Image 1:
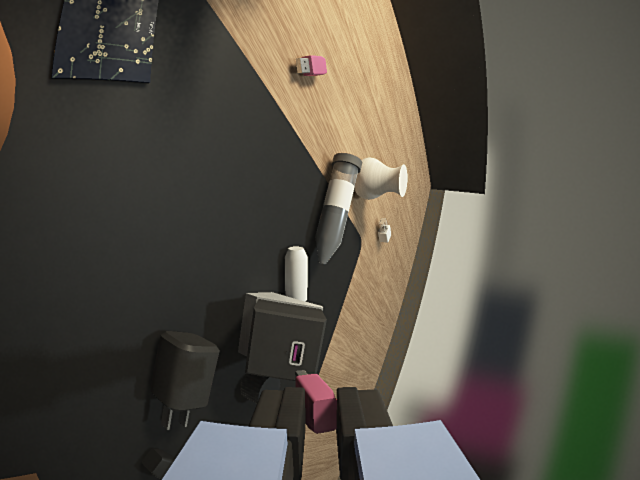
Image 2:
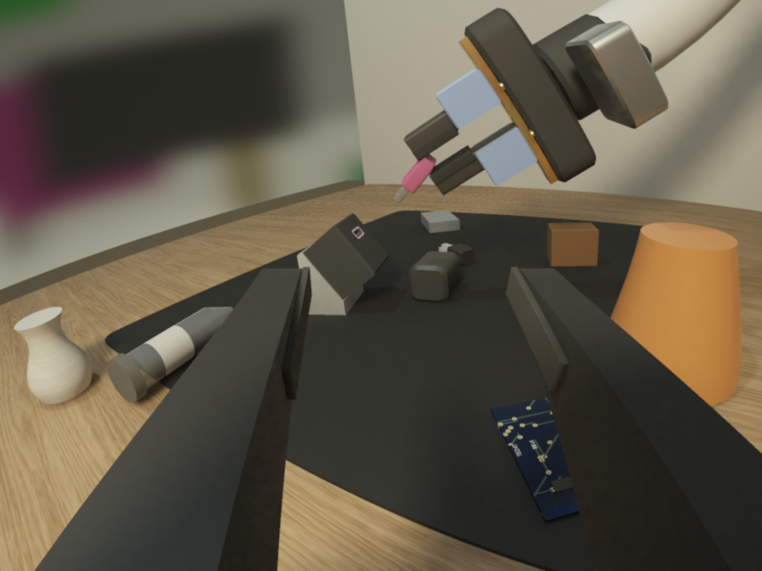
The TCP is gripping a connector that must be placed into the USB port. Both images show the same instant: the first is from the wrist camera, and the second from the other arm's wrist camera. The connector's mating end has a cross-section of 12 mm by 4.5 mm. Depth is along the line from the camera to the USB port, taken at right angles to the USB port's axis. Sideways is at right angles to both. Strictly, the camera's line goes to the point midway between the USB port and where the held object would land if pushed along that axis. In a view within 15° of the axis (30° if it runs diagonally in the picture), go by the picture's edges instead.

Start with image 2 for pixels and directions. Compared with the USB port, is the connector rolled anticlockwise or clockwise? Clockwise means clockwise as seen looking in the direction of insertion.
Anticlockwise
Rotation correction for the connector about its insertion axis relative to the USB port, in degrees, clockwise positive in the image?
+10
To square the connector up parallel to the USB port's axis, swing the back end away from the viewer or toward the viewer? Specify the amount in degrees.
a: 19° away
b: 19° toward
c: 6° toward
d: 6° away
d
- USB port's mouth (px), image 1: (296, 353)
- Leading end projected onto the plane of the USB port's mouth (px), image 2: (358, 231)
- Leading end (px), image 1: (300, 382)
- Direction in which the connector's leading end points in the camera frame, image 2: [-0.56, 0.64, 0.53]
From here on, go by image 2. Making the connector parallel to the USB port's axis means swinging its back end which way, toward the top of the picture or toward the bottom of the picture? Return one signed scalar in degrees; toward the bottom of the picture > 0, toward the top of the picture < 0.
11
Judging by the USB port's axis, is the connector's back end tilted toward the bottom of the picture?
No
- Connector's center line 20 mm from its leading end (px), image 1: (312, 399)
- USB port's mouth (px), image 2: (358, 232)
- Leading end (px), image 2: (397, 199)
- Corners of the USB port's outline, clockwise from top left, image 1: (294, 343), (302, 344), (299, 363), (290, 362)
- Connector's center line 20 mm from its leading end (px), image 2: (415, 176)
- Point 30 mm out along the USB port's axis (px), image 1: (299, 374)
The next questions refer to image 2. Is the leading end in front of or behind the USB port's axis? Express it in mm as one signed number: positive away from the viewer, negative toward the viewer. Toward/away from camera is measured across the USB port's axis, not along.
0.6
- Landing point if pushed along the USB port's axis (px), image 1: (297, 354)
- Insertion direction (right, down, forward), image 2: [-0.73, 0.54, 0.43]
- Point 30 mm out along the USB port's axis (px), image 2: (389, 206)
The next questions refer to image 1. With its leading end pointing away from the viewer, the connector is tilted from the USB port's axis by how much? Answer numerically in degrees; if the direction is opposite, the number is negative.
3
